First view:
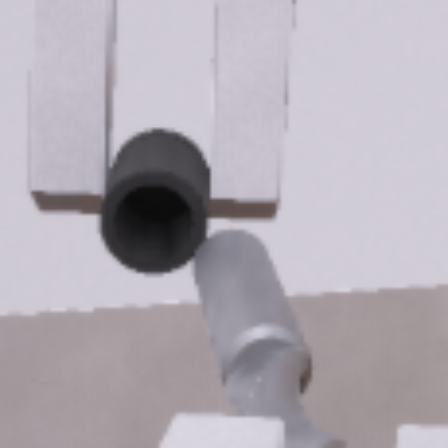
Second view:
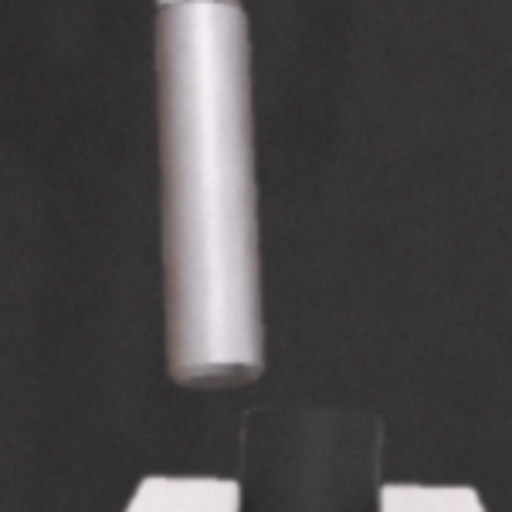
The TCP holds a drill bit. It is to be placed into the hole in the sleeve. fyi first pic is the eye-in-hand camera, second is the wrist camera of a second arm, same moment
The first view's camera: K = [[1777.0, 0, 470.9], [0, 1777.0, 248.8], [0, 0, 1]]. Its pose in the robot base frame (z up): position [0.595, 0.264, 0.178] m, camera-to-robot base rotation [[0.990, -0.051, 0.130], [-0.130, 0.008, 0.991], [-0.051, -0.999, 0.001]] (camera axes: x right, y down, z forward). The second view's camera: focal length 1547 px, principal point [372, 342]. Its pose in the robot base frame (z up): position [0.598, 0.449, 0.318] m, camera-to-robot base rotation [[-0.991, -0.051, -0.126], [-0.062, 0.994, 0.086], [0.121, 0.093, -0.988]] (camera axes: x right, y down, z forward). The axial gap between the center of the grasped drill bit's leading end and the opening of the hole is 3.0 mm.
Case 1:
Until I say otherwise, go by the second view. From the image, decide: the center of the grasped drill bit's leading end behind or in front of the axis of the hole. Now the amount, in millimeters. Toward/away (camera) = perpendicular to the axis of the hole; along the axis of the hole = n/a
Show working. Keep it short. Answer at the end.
The second view: leading end at [216, 381], hole at [312, 413]
The first view: leading end at [230, 263], hole at [153, 223]
Let g be the gap along the axis, d the offset away from the second view's camera, and s the offset to the right in the second view
s ≈ -8.6 mm
In the second view it looks 2.6 mm out along the axis: 0.99 g - 0.12 d = 2.6
In the first view it looks 3.3 mm out along the axis: 0.23 g + 0.96 d + 0.13 s = 3.3
Solving: g = 3.1 mm, d = 3.9 mm
Final answer: behind, 3.9 mm
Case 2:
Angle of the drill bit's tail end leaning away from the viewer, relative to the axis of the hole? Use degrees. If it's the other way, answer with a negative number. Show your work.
Leading end at [216, 381]
30 mm back along its center line: [203, 68]
If it were straight, that would be at [231, 64]
The difference has a component of 4.0 px away from the viewer
At about 3.61 px/mm, that's 4.0 / 3.61 = 1.1 mm
Its tail end leans asin(1.1 / 30) = 2° that way, so its leading end points toward the viewer
Final answer: 2
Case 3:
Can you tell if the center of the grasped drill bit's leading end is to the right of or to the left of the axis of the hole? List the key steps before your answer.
Leading end at [216, 381], hole at [312, 413]
Gap along the axis ≈ 3.0 mm
Pushed straight in, it lands at [214, 414]
Its miss has a component of 97.3 px to the left
Scale that way ≈ 11.26 px/mm
Offset = 97.3 / 11.26 = 8.6 mm
Final answer: left
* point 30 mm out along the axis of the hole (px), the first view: [143, 294]
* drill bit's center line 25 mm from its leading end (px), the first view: [255, 335]
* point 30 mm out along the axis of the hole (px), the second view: [324, 86]
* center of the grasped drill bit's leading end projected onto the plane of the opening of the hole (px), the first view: [230, 257]
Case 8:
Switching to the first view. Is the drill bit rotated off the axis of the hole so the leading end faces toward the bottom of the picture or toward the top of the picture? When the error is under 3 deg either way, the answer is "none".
none
